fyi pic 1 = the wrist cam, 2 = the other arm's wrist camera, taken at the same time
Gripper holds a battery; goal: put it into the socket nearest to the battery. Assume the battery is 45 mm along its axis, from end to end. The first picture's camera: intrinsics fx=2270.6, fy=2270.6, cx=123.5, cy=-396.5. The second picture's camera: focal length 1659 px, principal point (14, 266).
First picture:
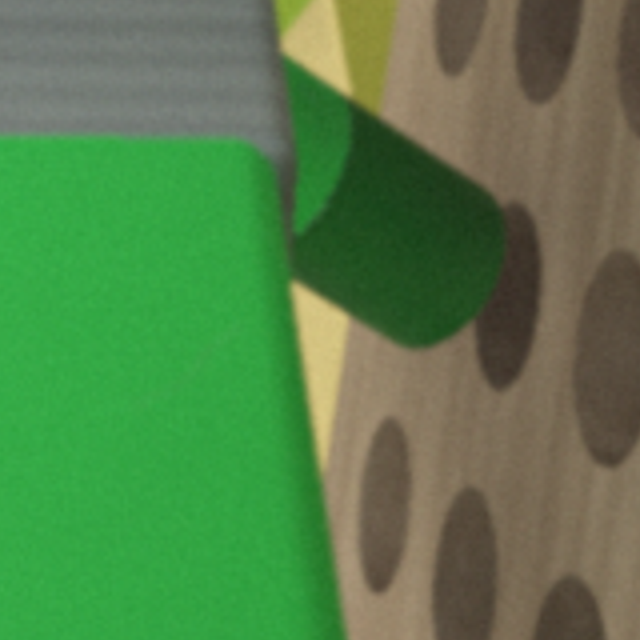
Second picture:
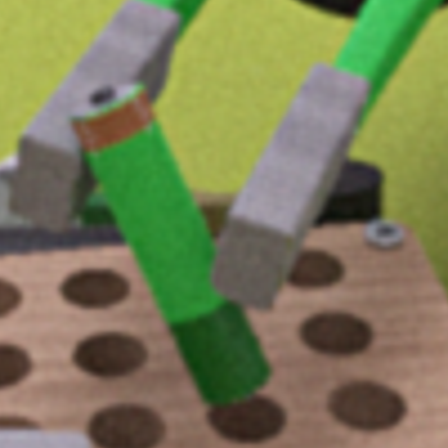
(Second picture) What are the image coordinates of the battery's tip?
(238, 388)

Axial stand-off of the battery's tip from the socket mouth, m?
0.0045 m

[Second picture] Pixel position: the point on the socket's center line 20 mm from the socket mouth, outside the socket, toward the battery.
(251, 300)

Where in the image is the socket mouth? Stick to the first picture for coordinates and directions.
(506, 295)

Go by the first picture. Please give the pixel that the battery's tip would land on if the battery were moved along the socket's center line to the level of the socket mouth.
(515, 278)

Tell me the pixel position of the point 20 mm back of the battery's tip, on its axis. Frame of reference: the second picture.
(178, 260)

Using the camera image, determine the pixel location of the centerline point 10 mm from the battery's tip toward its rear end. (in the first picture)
(324, 191)

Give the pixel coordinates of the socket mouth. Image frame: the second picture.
(246, 417)

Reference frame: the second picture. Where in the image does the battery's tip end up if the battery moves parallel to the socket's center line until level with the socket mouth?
(237, 413)

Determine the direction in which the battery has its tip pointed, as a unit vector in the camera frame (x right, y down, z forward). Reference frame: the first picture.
[0.73, 0.55, 0.40]

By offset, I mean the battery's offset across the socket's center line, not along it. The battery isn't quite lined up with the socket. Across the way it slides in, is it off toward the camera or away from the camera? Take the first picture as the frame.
toward

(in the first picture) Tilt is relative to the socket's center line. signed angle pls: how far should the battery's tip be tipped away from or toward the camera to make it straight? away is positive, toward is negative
-23°

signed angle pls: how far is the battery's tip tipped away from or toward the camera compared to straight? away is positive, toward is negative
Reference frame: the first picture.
+23°

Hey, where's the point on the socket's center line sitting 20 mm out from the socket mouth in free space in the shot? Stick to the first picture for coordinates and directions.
(182, 244)

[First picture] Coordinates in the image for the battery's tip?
(442, 267)

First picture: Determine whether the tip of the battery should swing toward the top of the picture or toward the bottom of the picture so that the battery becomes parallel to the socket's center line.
Up

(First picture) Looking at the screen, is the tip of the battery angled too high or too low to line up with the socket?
Too low

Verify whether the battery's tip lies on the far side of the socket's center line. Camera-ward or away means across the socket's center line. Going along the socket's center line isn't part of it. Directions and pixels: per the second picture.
Yes

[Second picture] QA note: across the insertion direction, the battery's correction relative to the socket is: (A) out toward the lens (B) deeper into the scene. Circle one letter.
A
